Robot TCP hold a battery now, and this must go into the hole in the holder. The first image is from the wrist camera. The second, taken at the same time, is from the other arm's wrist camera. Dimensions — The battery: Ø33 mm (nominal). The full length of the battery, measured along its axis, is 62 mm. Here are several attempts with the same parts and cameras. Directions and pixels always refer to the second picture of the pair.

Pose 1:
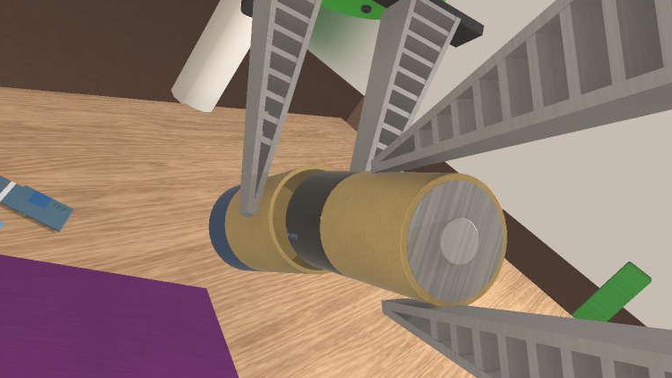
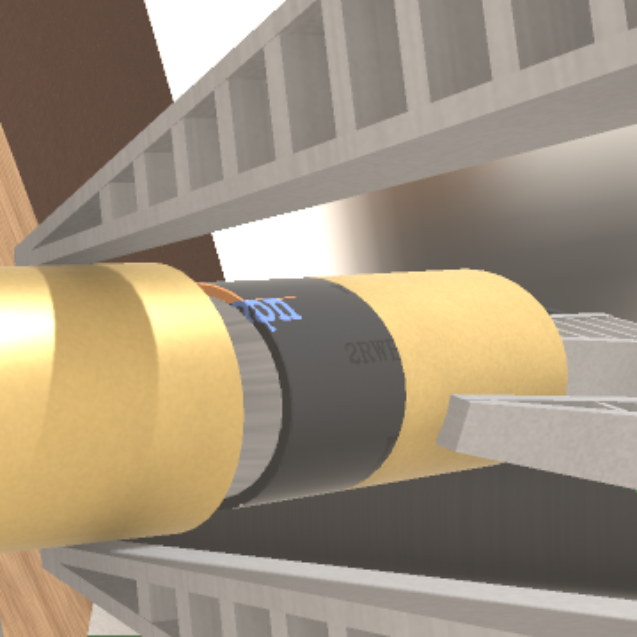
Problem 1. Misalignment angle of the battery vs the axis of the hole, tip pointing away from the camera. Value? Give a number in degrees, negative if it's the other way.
-8
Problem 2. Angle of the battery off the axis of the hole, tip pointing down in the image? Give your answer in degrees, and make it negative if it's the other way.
2
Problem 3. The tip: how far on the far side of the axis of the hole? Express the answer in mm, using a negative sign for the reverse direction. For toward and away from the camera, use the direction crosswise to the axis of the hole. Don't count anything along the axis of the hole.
1
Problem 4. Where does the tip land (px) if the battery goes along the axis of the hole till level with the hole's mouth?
(149, 399)

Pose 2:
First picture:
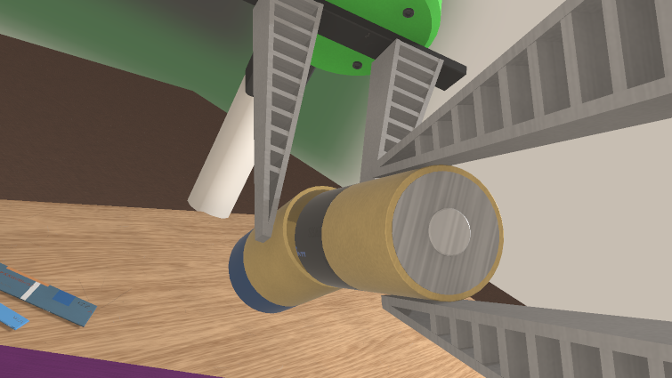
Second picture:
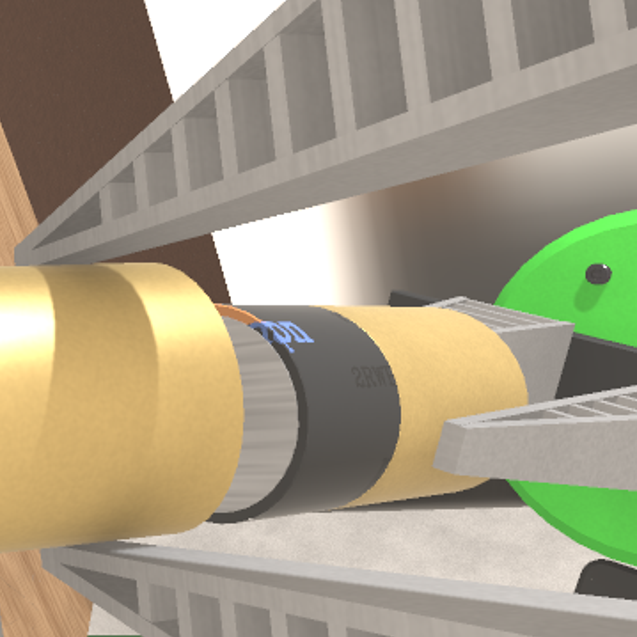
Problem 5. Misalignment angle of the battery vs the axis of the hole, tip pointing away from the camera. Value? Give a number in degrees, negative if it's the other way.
-15
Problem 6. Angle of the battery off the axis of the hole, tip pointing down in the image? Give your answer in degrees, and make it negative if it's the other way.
-1
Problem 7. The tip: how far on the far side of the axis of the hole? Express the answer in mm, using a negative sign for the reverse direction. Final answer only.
6
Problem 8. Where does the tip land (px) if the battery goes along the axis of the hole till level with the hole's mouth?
(129, 419)

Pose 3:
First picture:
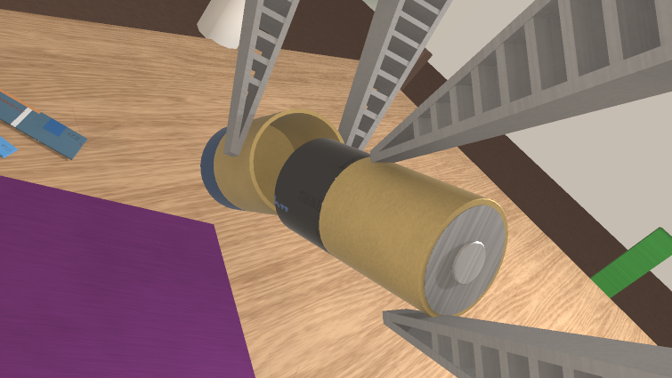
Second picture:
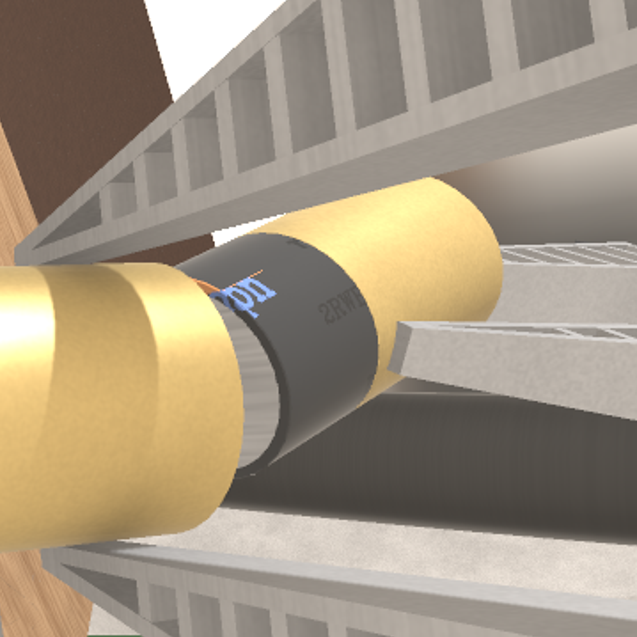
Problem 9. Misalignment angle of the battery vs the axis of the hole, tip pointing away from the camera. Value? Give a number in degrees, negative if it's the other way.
-12
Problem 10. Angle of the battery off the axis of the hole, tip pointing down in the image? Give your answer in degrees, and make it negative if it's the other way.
18
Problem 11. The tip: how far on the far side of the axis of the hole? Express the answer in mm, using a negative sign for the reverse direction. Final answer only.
8
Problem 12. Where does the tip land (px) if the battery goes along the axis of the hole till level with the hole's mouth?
(120, 384)

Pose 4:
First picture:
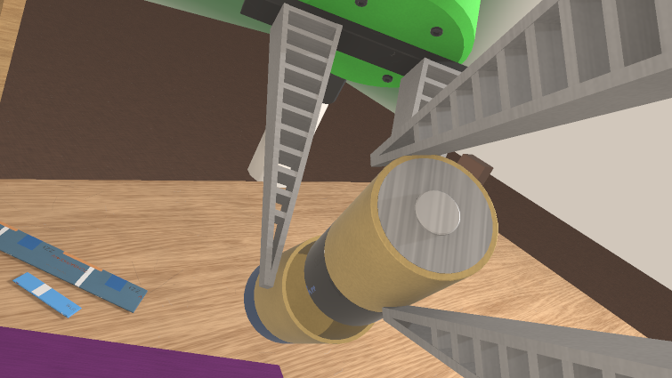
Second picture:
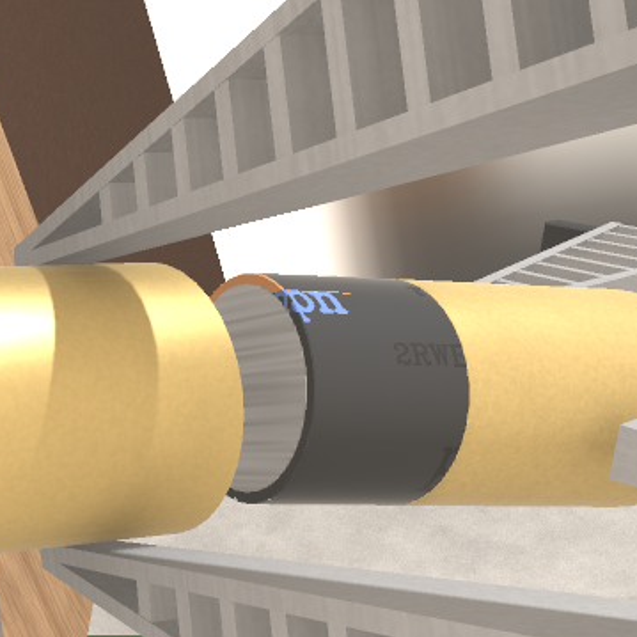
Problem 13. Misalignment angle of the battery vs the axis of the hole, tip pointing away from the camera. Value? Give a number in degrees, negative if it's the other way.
7
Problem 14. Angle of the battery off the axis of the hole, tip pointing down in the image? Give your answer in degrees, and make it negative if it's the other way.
-5
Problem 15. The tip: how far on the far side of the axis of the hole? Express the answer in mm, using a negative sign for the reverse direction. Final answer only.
-3
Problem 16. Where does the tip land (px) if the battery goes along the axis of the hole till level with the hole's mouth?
(164, 392)

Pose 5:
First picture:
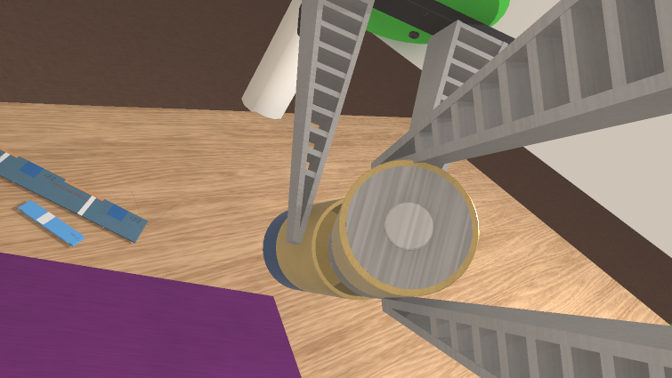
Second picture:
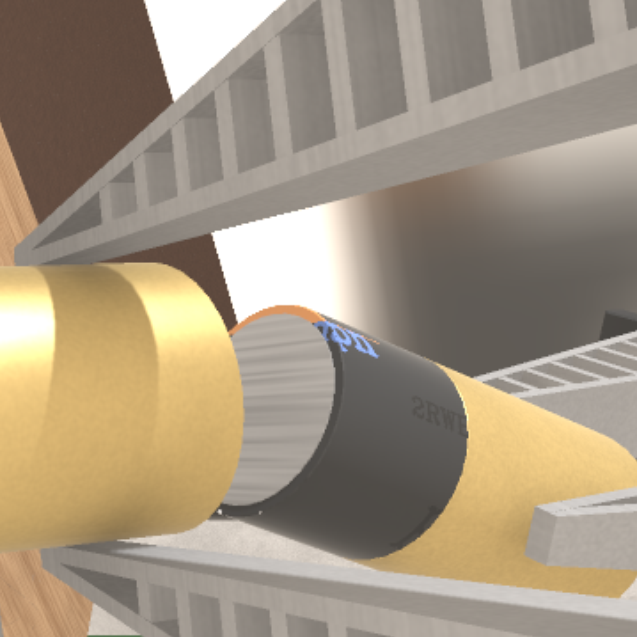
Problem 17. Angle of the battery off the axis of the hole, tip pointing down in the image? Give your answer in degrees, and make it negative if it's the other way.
-22
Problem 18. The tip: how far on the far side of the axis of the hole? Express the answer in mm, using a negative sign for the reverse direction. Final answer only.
2
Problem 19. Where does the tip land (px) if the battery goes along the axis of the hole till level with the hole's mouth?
(147, 415)

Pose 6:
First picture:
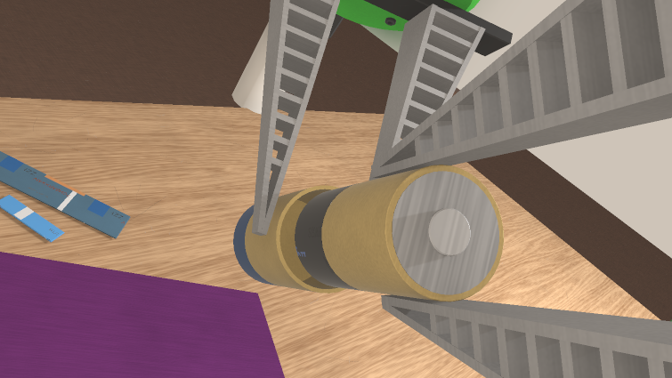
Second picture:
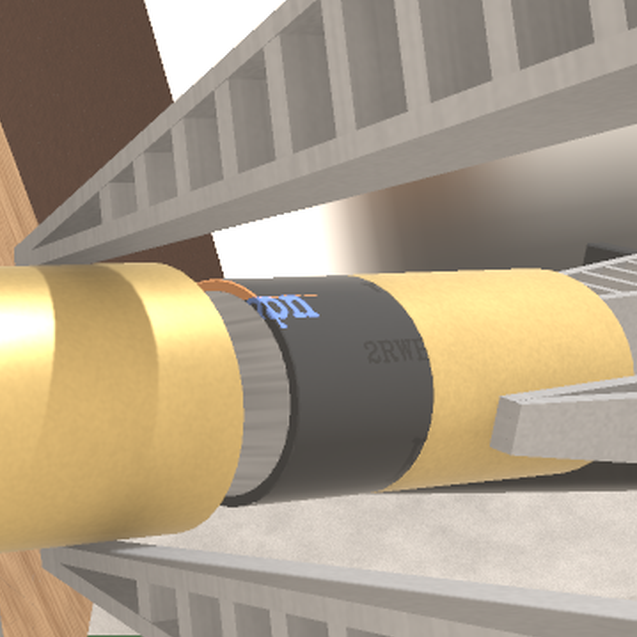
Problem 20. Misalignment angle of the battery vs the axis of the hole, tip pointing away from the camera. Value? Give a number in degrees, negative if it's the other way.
0
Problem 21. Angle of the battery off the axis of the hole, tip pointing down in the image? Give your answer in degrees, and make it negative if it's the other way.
0
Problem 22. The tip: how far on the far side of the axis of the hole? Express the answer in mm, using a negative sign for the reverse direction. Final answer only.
0
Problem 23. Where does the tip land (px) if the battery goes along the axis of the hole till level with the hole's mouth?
(152, 397)
